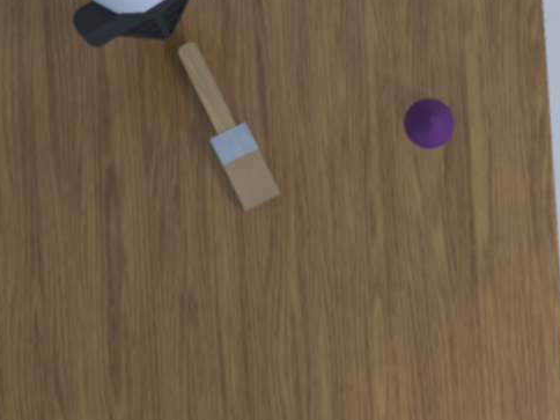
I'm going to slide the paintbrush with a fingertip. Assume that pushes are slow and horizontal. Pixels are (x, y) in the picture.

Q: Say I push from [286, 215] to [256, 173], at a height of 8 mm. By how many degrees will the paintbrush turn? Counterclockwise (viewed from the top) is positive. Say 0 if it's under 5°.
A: 0
